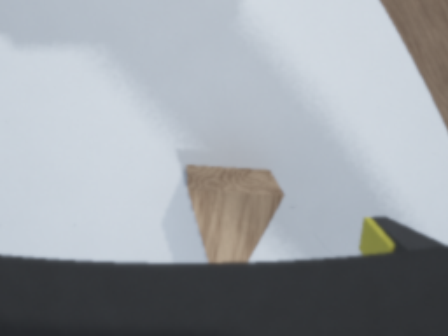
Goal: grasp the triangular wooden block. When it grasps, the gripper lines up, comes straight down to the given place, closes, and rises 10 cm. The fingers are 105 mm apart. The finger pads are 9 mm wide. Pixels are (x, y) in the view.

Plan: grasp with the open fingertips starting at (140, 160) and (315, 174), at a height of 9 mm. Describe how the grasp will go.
It's held firmly, and lifts cleanly.
